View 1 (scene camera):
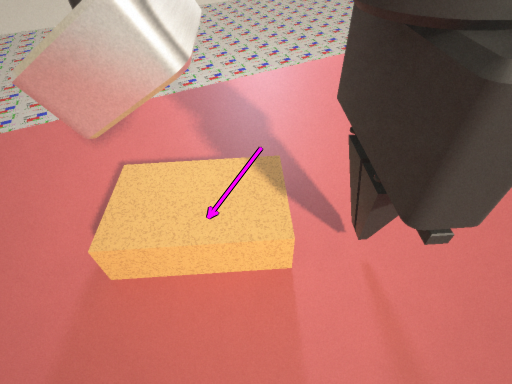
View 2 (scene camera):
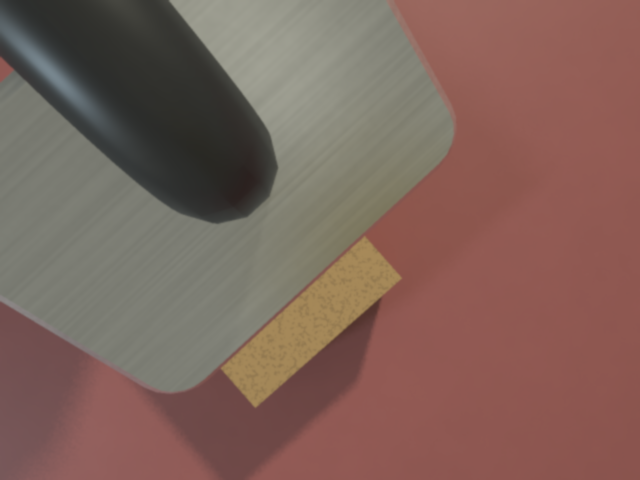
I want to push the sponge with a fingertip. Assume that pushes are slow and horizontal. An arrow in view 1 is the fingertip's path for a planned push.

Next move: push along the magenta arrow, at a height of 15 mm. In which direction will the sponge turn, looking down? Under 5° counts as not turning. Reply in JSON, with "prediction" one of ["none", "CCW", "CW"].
{"prediction": "CW"}
